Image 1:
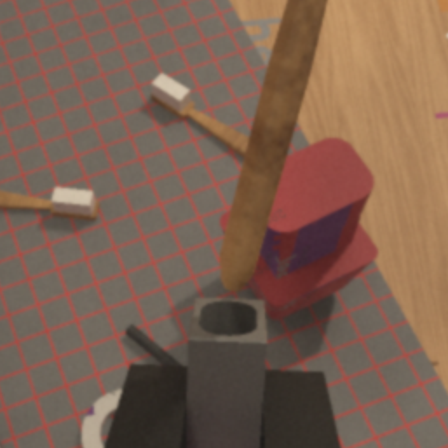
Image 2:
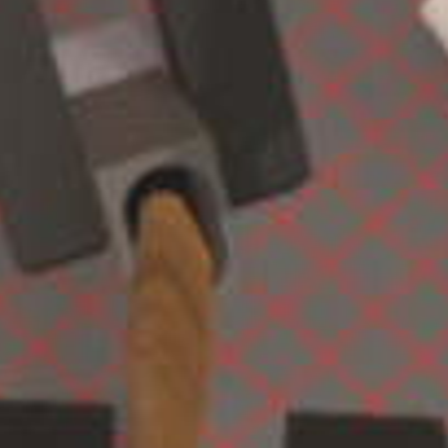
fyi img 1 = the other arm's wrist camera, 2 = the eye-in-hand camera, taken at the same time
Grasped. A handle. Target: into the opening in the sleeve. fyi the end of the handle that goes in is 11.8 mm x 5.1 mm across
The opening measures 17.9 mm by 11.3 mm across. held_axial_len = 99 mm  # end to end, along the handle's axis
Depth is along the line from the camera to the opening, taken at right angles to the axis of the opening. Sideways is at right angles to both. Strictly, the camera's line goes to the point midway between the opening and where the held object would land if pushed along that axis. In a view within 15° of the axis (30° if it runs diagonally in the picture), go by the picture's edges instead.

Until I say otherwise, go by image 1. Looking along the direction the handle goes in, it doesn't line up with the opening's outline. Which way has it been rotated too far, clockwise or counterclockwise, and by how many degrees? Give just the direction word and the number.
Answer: counterclockwise 11
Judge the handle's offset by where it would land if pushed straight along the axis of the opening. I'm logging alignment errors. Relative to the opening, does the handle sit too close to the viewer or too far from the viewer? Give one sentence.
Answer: It sits too close to the viewer.
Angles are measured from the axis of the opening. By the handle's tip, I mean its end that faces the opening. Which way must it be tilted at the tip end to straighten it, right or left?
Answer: right
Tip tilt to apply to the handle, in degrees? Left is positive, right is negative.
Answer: -12°
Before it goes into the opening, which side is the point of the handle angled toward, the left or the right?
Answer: It's angled toward the left.
